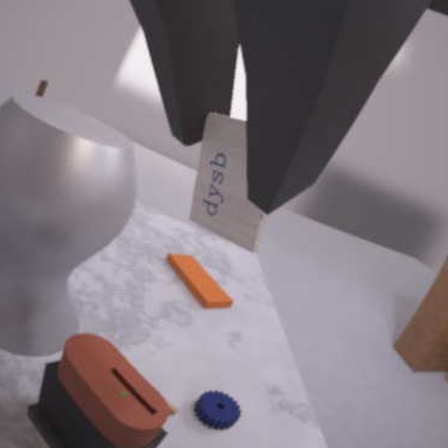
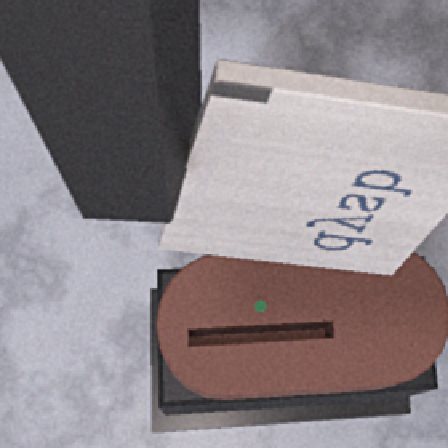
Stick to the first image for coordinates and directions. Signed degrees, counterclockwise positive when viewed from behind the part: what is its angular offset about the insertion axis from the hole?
-7
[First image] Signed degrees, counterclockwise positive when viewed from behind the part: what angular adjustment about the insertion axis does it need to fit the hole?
+7
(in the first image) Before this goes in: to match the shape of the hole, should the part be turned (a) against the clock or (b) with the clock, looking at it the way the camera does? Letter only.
a
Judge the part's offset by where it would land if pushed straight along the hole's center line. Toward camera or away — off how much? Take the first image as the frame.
1.2 mm toward the camera.
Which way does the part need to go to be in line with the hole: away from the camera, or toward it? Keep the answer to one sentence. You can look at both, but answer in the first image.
It needs to go away from the camera.
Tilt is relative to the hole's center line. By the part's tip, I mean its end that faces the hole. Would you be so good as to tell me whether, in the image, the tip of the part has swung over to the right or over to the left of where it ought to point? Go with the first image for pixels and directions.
It has swung 14° over to the right.
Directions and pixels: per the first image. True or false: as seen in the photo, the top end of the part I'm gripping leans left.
True
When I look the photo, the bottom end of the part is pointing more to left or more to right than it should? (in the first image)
right
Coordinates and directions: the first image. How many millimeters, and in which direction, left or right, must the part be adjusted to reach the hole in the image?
2.5 mm, left
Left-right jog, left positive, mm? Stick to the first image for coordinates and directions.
2.5 mm
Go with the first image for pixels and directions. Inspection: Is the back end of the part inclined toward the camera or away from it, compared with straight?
The back end is inclined 5° toward the camera.
